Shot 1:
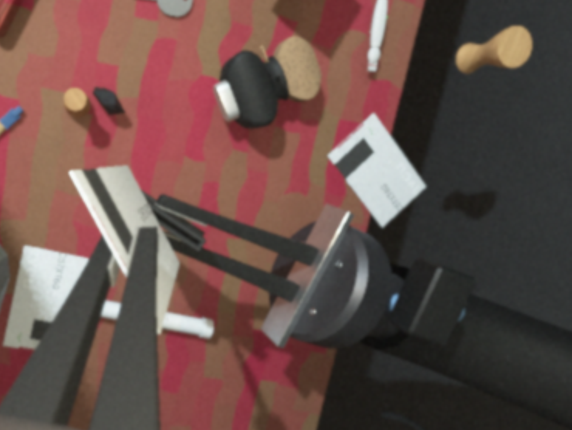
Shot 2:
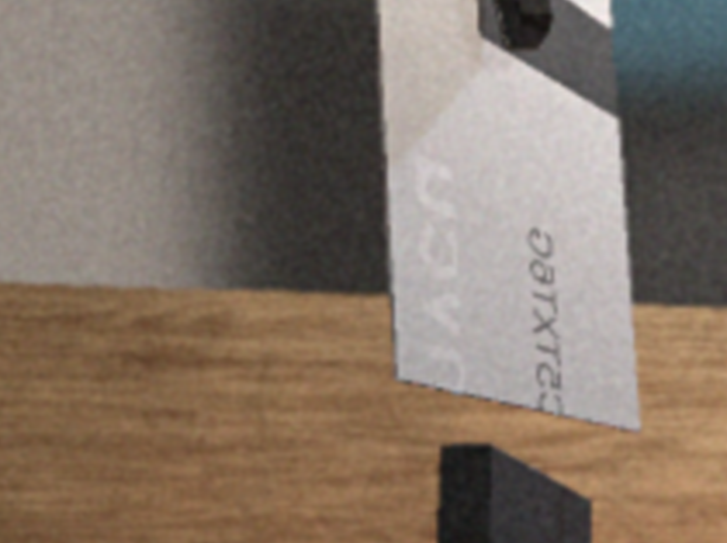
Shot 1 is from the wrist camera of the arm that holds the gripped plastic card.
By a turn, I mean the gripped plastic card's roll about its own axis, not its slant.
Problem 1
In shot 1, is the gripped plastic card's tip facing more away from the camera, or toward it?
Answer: Away

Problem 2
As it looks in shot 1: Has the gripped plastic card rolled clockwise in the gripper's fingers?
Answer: No
